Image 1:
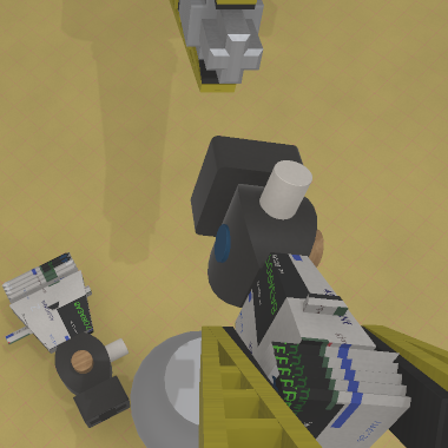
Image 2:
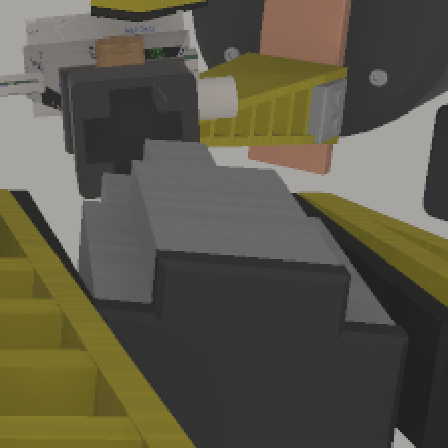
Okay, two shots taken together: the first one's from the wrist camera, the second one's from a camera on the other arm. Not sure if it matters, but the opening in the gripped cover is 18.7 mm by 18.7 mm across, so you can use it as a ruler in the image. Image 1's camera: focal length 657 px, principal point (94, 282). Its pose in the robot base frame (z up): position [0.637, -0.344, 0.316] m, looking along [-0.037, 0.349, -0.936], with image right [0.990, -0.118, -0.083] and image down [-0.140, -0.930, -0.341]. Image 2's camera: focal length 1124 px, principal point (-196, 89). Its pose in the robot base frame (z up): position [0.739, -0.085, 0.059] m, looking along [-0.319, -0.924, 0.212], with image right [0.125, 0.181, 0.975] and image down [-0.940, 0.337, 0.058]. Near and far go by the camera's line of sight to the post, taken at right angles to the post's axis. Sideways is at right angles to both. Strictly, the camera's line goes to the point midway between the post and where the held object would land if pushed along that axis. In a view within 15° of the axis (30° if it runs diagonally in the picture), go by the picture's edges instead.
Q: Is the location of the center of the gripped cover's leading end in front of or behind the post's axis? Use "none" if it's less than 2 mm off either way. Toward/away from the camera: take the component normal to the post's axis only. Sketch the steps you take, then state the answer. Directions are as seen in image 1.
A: Image 1: leading end at (242, 174), post at (235, 62)
Image 2: leading end at (136, 137), post at (167, 201)
Let g be the gap along the axis, d the offset away from image 1's camera, and s the offset to the right in image 1
s ≈ -6.8 mm
In image 1 it looks 27.1 mm out along the axis: 0.52 g + 0.86 d + 0.02 s = 27.1
In image 2 it looks -1.5 mm across the axis (right is positive): -0.71 d + 0.71 s = -1.5
Solving: g = 60.1 mm, d = -4.7 mm
So: In front

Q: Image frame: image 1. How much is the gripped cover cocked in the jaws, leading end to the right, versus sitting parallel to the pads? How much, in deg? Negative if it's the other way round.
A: 1

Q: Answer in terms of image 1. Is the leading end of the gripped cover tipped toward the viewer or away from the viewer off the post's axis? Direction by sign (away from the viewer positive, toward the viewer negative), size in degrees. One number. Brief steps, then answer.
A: Leading end at (242, 174)
50 mm back along its center line: (278, 328)
If it were straight, that would be at (281, 326)
The difference has a component of 2.0 px away from the viewer
At about 2.91 px/mm, that's 2.0 / 2.91 = 0.7 mm
Its tail end leans asin(0.7 / 50) = 1° that way, so its leading end points toward the viewer
So: -1

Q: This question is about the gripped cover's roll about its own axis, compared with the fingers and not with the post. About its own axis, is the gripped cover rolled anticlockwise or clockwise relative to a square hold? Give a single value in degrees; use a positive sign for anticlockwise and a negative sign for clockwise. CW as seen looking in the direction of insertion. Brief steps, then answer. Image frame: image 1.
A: Across its leading end, its midline runs from (200, 169) to (283, 180)
Square in the fingers, that would run from (198, 174) to (285, 175)
So it's rolled about 8° clockwise
So: -8

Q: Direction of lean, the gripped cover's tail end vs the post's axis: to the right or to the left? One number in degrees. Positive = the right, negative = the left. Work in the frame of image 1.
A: -1

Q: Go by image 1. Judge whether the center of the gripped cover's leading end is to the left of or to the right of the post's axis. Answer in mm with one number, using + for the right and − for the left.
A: -6.8

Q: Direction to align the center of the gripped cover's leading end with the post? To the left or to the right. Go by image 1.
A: Right

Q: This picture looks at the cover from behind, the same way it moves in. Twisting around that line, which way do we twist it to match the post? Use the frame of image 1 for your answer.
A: Counterclockwise.

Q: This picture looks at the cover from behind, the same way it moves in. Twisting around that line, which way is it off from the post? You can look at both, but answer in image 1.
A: Clockwise.
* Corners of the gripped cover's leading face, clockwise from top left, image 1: (212, 134), (299, 145), (268, 211), (188, 202)
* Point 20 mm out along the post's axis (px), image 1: (245, 95)
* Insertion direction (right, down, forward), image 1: [-0.01, -0.74, 0.68]
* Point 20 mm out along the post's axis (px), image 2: (152, 157)
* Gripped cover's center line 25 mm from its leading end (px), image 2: (123, 106)
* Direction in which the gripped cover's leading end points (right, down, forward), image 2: [-0.18, 0.22, -0.96]
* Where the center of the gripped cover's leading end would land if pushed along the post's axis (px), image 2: (175, 259)
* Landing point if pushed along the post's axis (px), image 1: (211, 57)
